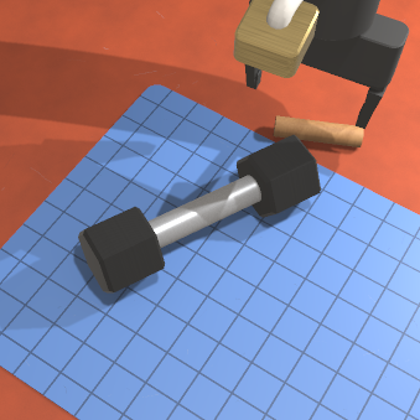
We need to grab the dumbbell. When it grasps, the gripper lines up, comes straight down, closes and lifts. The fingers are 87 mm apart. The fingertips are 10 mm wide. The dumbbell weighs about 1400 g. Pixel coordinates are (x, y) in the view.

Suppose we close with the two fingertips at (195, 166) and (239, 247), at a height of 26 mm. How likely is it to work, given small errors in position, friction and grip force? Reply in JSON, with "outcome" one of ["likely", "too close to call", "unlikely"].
{"outcome": "too close to call"}
